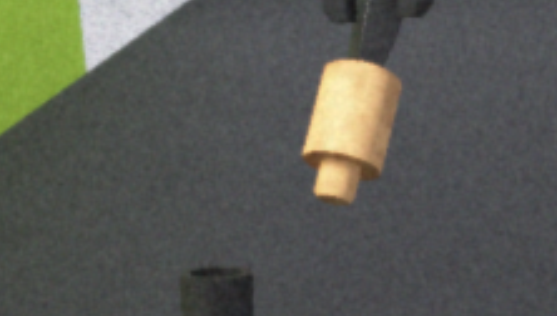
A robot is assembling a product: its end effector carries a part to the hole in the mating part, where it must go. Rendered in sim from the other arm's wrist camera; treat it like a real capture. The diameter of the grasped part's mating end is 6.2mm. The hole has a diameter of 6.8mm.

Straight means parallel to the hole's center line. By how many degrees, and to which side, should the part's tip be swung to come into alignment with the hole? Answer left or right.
15 degrees, right

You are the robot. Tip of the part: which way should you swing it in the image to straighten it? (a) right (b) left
a

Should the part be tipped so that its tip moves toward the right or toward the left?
Its tip should move toward the right.

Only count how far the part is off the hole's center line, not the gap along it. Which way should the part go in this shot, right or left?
It should go left.

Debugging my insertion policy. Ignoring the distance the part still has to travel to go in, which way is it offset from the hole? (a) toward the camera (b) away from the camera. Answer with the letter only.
b

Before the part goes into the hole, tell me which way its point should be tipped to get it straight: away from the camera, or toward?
Away
